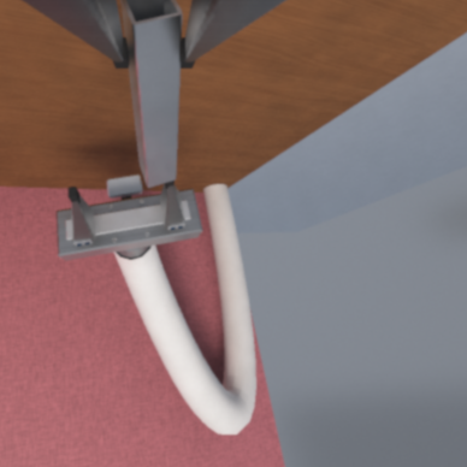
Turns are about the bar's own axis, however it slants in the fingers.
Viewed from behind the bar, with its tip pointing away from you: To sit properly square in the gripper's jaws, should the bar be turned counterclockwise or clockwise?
clockwise
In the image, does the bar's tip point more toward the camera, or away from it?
away
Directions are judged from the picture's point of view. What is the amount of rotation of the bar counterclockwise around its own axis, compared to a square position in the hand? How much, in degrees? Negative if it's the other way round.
17
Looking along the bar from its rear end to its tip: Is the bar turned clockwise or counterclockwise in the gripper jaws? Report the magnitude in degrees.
counterclockwise, 17 degrees
